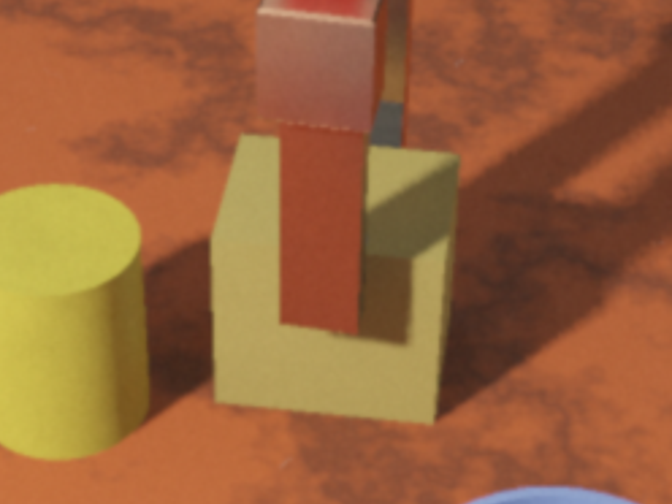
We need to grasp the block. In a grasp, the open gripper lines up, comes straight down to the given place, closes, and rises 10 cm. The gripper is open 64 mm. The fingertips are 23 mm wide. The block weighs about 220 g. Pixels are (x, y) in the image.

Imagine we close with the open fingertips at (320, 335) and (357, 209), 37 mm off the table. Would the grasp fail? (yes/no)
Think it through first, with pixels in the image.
Way in: clear.
The fingers overlap it by 28 mm from their tips.
Width at the pads: 54 mm
Once gripped, the pads press on it head-on.
Weight: about 220 g
Center of mass: (337, 279), 2 mm horizontally from the middle of where it's gripped
The pads can hold that.
Answer: no
